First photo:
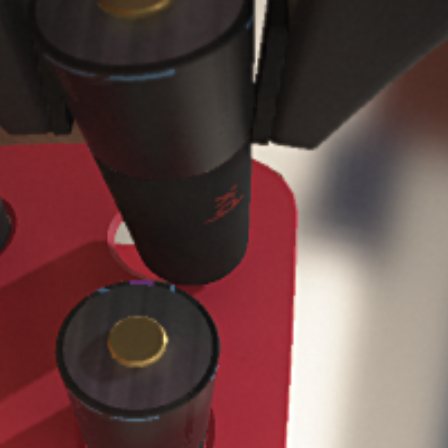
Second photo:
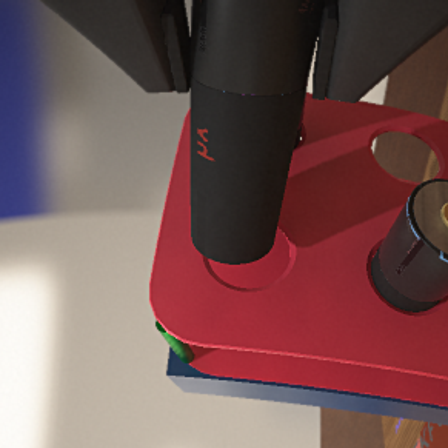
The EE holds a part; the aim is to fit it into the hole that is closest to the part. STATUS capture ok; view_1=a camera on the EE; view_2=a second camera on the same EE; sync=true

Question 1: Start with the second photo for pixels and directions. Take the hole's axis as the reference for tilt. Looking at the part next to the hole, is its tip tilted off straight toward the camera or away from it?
Its tip is tilted off toward the camera.

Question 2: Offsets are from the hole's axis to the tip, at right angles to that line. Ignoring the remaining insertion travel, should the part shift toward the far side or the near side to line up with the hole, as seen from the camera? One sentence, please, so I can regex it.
It should shift toward the near side.

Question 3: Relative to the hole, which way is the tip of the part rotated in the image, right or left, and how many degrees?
Left, 6.8 degrees

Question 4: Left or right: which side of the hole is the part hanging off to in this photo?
left

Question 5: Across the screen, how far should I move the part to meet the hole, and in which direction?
3.9 mm to the right
